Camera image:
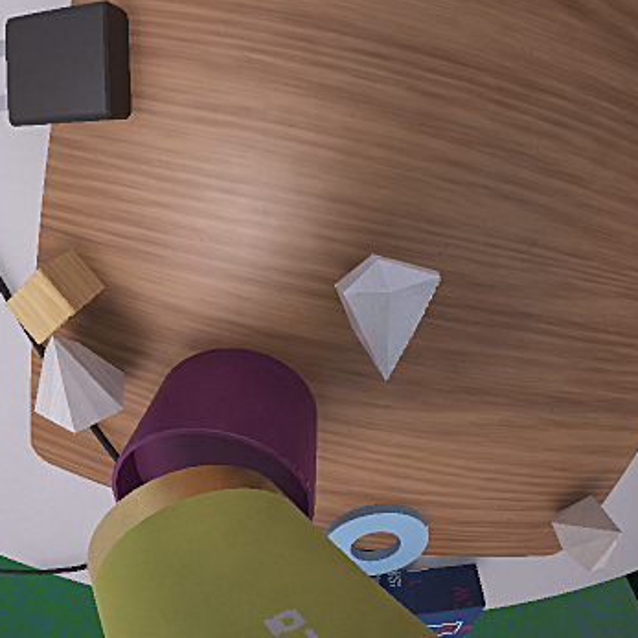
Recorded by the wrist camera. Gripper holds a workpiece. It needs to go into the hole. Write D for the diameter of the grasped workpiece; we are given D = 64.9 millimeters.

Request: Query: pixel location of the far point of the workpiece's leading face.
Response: [183, 606]
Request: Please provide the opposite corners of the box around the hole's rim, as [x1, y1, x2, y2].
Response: [116, 433, 308, 562]
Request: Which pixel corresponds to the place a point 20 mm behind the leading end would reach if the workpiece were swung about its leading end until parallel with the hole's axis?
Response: [174, 595]
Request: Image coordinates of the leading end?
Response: [191, 545]
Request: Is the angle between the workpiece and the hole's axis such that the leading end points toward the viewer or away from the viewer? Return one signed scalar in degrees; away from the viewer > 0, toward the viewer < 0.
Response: 18
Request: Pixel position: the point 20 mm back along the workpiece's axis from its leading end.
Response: [215, 586]
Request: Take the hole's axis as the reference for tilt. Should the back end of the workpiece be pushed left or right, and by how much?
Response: Left, 30°
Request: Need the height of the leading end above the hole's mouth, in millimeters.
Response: 18.2
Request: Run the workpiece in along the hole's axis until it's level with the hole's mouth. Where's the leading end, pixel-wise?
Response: [204, 506]
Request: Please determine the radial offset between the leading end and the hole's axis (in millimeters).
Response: 1.7
